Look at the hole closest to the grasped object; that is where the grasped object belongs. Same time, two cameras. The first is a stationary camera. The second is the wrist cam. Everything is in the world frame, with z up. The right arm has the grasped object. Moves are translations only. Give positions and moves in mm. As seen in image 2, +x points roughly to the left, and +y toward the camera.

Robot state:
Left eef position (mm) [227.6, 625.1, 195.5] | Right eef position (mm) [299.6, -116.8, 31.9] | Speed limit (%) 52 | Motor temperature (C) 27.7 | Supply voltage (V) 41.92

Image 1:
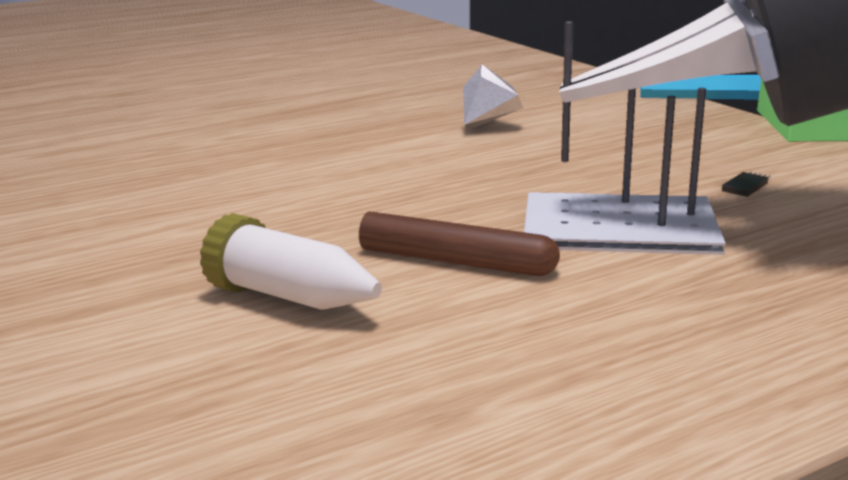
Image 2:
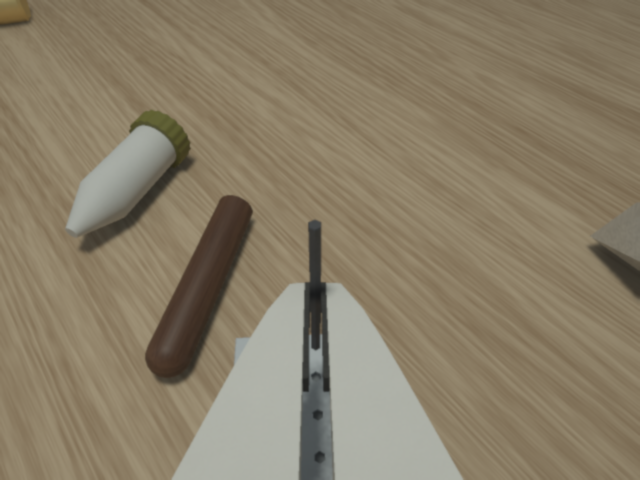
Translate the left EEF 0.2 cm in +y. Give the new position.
[227.6, 627.1, 195.5]
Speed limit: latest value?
52%
